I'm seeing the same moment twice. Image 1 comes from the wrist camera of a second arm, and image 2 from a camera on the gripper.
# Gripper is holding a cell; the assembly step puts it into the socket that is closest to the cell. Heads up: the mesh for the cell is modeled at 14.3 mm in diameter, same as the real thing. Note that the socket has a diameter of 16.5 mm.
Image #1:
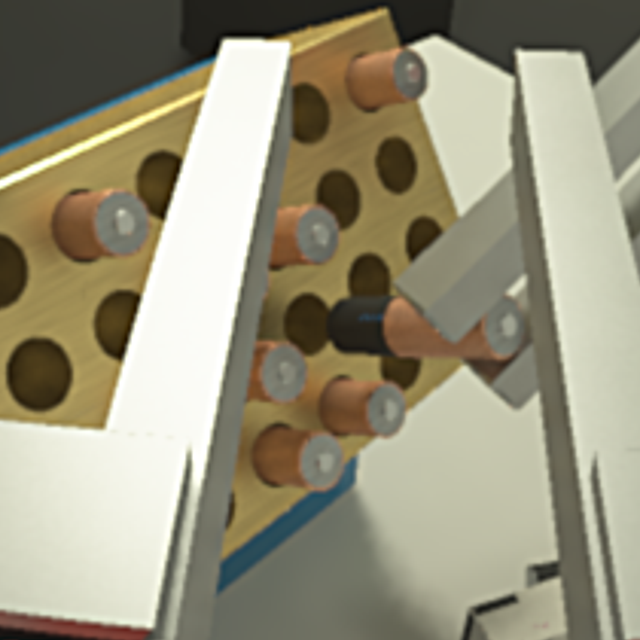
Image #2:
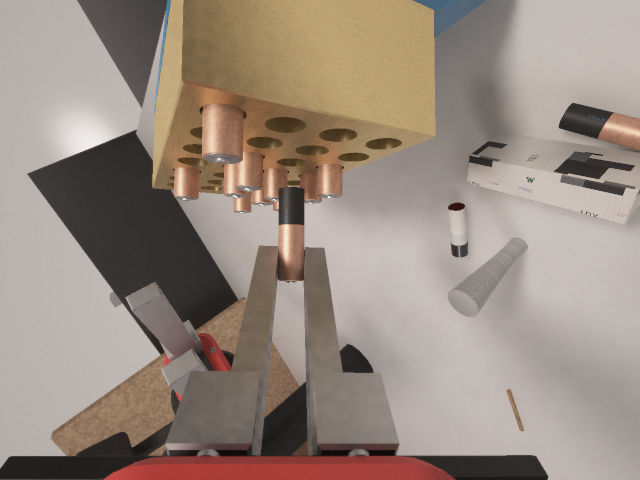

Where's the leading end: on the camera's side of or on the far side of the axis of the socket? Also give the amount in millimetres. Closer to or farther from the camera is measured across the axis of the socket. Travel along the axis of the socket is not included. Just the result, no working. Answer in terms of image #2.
0 mm

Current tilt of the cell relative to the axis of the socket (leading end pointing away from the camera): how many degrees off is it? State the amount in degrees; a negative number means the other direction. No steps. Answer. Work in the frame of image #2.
0.0

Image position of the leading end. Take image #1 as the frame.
(347, 325)

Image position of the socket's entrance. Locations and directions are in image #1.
(308, 324)

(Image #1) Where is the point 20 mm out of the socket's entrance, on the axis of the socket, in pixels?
(362, 325)

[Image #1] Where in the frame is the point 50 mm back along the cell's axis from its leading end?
(505, 326)

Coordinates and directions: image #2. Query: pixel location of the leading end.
(291, 189)

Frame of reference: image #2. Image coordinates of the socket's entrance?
(291, 162)

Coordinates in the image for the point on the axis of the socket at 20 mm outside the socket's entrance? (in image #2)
(291, 198)

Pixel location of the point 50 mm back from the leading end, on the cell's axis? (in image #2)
(291, 280)

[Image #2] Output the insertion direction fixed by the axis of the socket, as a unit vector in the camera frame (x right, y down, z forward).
[0.01, -1.00, 0.05]

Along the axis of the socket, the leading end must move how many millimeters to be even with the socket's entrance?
15 mm

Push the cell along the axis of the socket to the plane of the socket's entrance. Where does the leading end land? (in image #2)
(291, 162)

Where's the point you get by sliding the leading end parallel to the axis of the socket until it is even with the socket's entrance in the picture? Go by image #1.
(308, 325)

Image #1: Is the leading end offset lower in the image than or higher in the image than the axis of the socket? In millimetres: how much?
0 mm
